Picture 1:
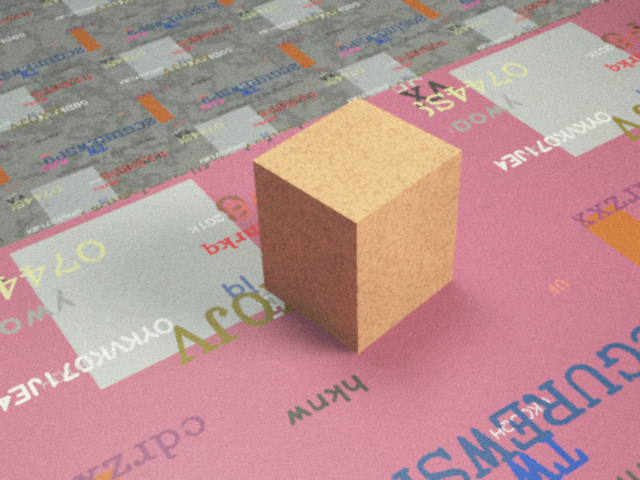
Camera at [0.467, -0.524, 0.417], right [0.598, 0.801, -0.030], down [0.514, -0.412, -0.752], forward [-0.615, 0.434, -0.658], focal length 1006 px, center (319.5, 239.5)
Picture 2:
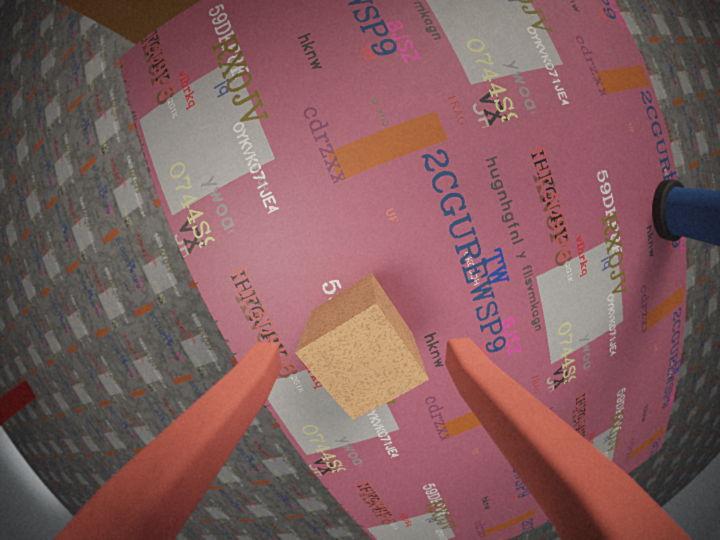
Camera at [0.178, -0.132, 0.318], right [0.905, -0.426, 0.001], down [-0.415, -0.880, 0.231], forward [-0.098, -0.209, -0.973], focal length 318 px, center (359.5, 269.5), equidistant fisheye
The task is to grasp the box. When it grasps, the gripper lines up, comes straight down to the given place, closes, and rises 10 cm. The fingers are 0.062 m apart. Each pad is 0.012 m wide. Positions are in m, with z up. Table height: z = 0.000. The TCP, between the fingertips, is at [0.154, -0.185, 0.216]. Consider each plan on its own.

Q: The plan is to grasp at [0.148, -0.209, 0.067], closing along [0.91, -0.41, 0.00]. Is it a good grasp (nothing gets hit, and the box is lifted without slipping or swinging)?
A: No.

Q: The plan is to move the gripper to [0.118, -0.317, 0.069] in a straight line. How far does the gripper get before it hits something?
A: About 0.165 m

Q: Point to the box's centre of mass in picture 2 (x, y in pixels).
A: [362, 341]

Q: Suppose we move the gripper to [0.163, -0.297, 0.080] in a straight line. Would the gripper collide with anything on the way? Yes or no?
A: Yes

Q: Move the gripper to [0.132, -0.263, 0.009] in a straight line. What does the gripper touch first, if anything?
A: The box
